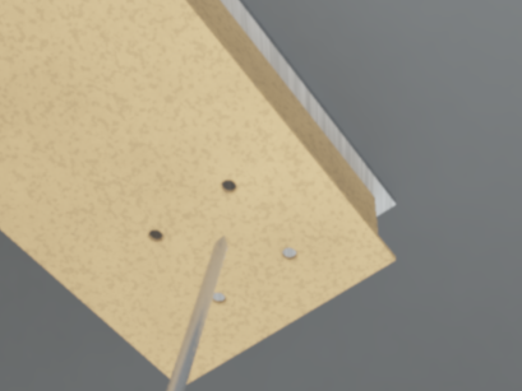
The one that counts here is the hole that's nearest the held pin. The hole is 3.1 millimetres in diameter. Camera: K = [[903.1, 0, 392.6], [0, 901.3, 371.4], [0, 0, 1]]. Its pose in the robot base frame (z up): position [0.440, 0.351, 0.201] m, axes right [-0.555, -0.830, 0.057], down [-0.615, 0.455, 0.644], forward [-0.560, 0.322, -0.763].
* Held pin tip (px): [224, 236]
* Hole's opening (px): [228, 187]
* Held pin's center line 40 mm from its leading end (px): [188, 350]
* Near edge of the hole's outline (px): [229, 180]
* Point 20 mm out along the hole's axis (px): [220, 237]
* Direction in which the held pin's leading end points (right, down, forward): [0.00, -0.60, 0.80]
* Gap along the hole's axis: 11.9 mm
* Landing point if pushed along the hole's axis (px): [228, 206]
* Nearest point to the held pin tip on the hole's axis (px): [223, 216]
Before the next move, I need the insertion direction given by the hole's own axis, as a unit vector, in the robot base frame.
[0.00, 0.00, -1.00]
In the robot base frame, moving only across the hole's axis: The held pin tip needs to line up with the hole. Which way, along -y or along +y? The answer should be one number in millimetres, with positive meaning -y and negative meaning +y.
3.0
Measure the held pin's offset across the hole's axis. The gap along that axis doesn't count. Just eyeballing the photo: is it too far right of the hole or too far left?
It's too far right.
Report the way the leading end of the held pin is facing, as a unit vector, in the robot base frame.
[-0.08, -0.02, -1.00]
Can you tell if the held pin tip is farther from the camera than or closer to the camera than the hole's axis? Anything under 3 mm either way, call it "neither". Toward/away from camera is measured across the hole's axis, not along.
Farther
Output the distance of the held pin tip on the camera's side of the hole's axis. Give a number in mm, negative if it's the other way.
-4.6
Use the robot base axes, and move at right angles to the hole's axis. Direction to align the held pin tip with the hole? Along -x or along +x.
+x
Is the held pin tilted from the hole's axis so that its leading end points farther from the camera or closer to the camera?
Farther
